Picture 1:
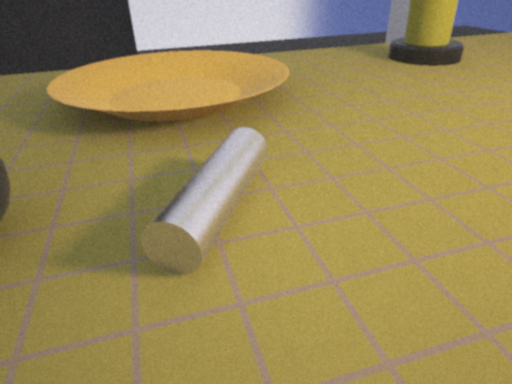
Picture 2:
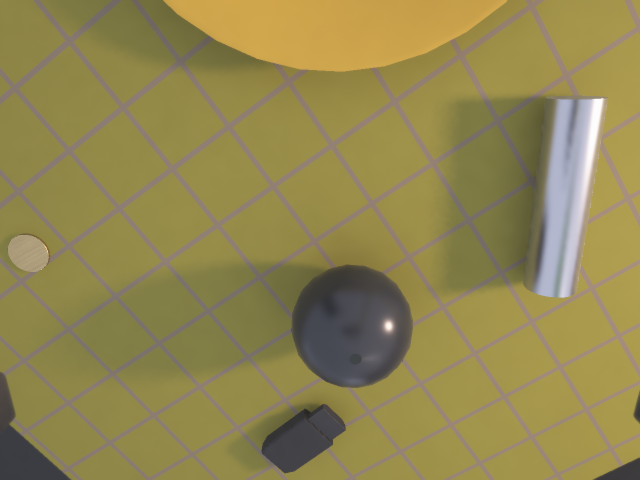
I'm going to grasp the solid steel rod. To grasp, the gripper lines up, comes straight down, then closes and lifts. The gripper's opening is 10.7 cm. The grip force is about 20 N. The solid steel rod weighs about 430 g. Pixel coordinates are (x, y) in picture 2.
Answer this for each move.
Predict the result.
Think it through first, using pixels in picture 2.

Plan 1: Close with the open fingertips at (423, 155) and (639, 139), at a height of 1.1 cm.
Way in: clear.
The fingers overlap it by 1.6 cm from their tips.
Width at the pads: 2.6 cm
Once gripped, the pads press on it about 5° from head-on.
Weight: about 430 g
Center of mass: (561, 198), 2.7 cm horizontally from the middle of where it's gripped
The pads can hold that.
Answer: It's held firmly, and lifts cleanly.
